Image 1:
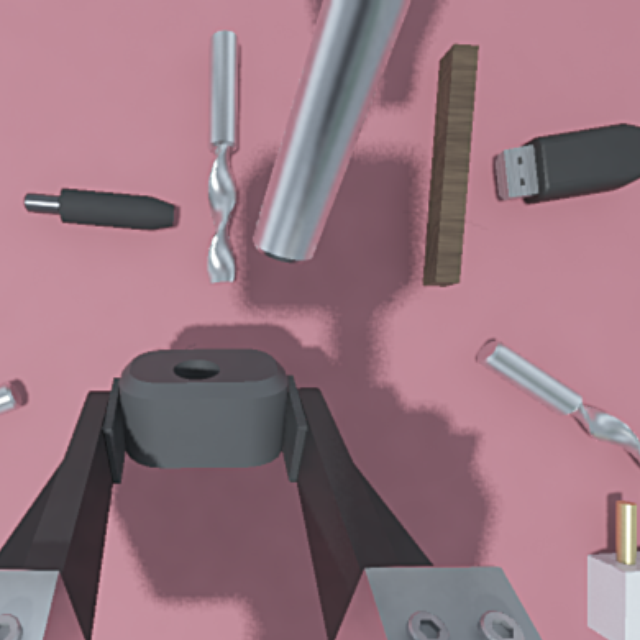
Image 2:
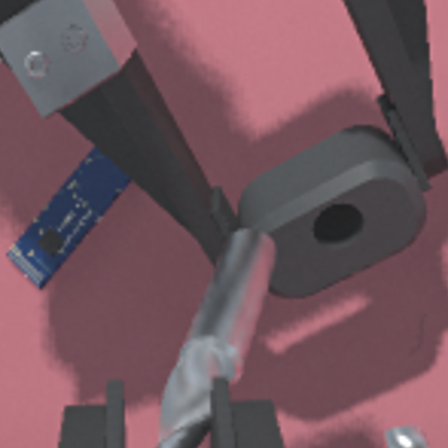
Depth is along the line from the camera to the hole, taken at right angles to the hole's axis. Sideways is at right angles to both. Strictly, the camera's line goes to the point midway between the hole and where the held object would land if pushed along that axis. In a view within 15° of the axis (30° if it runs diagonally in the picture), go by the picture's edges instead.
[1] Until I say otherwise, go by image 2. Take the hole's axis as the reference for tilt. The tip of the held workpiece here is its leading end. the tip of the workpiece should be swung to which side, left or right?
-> left
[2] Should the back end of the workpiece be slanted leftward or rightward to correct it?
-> It should be slanted rightward.
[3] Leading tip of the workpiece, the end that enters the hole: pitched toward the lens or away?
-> Away
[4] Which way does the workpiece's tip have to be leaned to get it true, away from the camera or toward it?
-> Toward
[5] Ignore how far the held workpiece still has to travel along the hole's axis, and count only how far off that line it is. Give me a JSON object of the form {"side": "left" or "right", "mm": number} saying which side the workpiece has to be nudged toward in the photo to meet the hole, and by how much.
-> {"side": "right", "mm": 15}
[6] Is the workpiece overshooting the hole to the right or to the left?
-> left
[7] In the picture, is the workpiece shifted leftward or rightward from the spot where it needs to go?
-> It's shifted leftward.
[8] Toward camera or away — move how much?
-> 17 mm away from the camera.
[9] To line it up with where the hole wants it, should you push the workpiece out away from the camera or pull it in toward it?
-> Push out
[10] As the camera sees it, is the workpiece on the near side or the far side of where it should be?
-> the near side
